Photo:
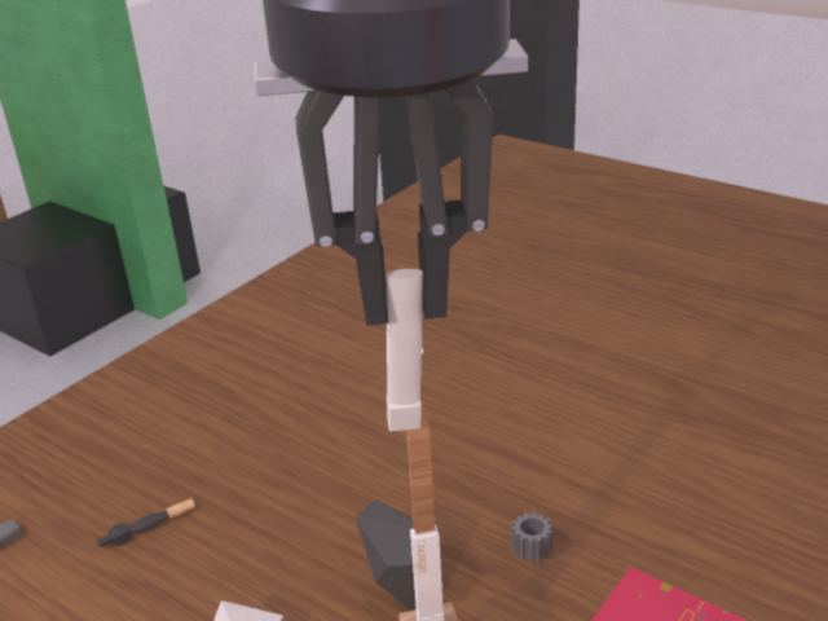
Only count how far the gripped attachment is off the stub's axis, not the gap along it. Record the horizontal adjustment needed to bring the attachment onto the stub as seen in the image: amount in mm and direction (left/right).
6.0 mm right
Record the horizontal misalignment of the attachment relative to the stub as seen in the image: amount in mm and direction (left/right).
6.0 mm left
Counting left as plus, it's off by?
6.0 mm
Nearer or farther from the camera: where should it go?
farther
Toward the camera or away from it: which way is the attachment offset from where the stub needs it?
Toward
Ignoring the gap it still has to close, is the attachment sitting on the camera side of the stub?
Yes
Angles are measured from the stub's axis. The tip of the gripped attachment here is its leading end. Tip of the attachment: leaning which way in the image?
Left
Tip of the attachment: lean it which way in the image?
Right
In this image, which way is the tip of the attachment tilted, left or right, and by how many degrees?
Left, 3 degrees
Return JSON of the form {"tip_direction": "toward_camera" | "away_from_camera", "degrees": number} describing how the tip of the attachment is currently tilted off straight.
{"tip_direction": "away_from_camera", "degrees": 13}
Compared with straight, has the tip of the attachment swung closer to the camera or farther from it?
farther
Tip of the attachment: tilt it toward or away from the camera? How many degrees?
Toward, 13°
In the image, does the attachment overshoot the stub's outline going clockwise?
Yes.
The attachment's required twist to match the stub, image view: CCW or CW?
CCW
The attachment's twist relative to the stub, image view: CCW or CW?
CW
